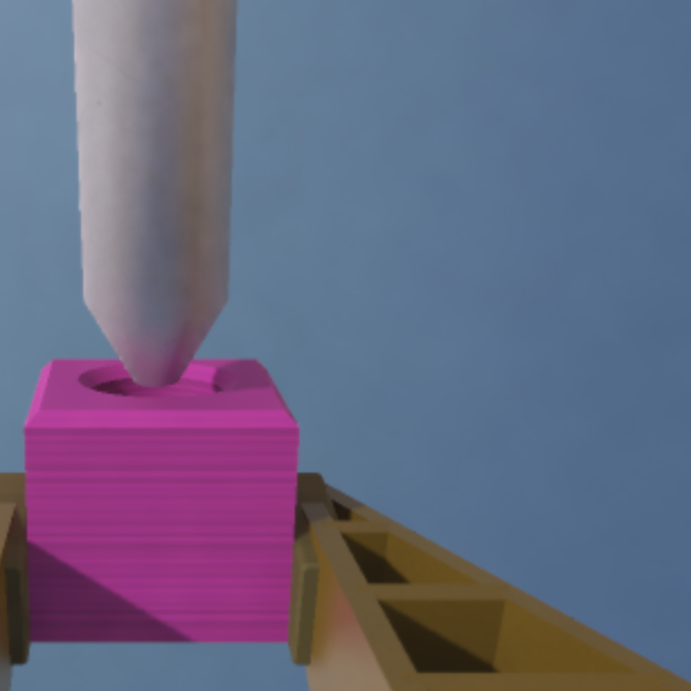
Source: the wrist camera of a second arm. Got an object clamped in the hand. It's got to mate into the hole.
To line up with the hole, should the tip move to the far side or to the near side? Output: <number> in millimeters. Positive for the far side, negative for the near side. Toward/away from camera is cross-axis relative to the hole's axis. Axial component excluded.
+8.6
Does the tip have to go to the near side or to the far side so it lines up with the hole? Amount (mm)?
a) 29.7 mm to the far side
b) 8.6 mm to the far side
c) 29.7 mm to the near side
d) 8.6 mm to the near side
b
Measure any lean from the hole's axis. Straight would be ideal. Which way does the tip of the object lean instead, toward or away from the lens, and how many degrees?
Away from the lens, 10°
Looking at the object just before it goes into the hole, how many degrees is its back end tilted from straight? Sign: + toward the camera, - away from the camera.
+10°
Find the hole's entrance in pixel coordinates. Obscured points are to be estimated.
(158, 378)
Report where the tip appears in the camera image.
(156, 377)
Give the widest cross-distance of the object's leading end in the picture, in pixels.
47 px
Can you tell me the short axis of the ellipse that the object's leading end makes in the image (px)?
18 px
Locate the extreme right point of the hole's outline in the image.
(225, 379)
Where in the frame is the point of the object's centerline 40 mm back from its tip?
(155, 30)
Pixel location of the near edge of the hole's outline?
(157, 394)
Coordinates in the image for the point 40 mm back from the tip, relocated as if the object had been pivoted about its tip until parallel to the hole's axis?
(160, 28)
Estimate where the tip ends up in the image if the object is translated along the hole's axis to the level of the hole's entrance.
(156, 393)
